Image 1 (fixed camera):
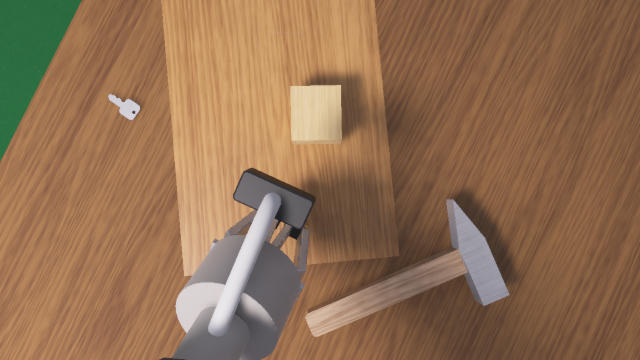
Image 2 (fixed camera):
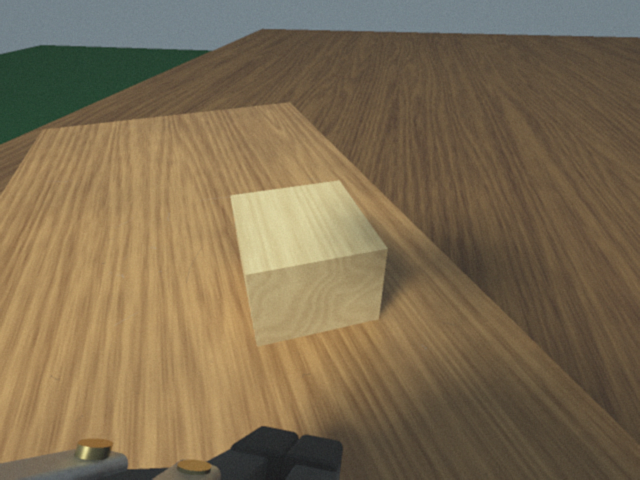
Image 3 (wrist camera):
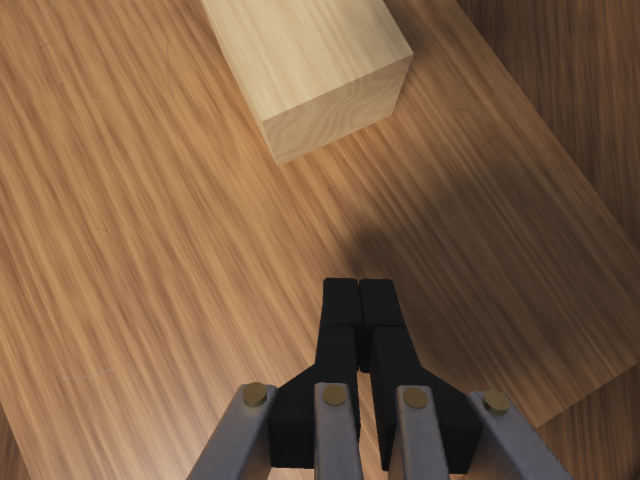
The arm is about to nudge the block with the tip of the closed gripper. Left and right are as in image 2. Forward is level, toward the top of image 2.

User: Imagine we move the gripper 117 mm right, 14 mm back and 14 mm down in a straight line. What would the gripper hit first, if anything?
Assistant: Nothing
